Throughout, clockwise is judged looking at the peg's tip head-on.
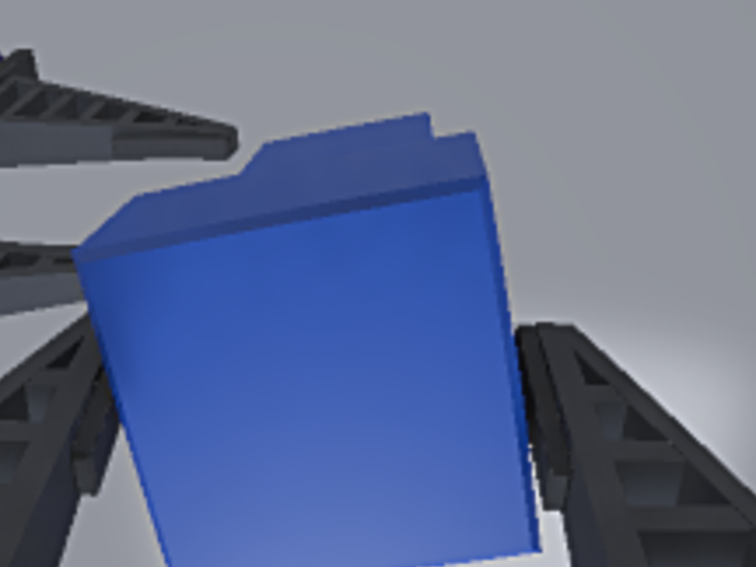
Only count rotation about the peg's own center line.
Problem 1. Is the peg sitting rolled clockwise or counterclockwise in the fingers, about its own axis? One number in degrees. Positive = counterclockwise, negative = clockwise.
-13
